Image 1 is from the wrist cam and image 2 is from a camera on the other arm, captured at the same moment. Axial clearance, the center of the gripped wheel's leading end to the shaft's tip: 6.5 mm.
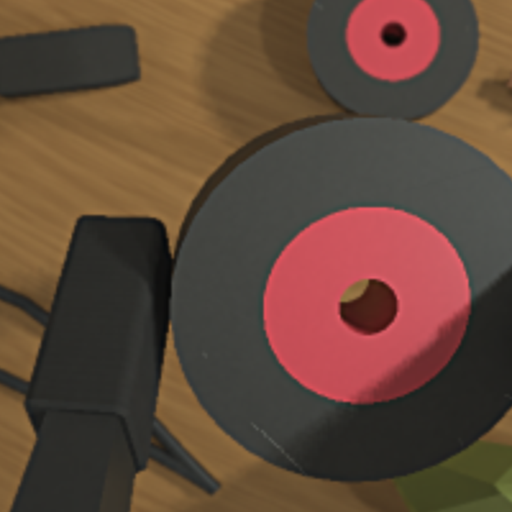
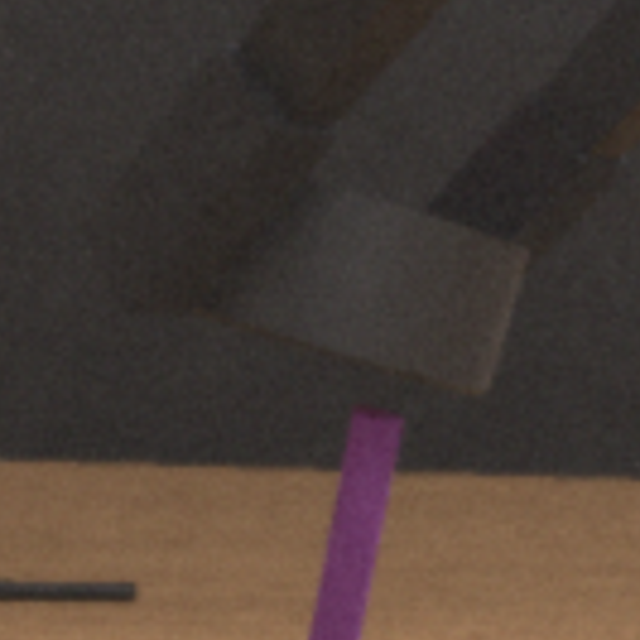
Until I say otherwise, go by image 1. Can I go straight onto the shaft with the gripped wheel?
Not yet. Swing the gripped wheel's rear end 9 degrees left, pivoting on its leading end. Move the gripped wheel 7 mm right and 6 mm toward the bottom of the picture. Then guide it straight on.
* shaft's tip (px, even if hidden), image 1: [401, 309]
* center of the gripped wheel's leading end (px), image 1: [343, 277]
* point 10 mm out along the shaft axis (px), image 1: [406, 330]
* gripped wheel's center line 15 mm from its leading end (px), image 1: [366, 304]
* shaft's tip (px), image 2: [378, 414]
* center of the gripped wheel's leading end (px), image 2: [308, 342]
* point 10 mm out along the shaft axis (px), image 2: [396, 324]
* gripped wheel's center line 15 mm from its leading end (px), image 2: [348, 209]
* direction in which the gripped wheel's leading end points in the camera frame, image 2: [-0.29, 0.96, -0.01]
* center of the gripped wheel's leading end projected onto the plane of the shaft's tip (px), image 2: [297, 400]
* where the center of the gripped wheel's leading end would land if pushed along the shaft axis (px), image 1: [343, 266]
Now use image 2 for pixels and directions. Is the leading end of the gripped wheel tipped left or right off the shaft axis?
left
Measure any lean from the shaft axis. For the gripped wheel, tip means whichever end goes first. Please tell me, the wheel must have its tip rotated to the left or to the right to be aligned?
To the right.
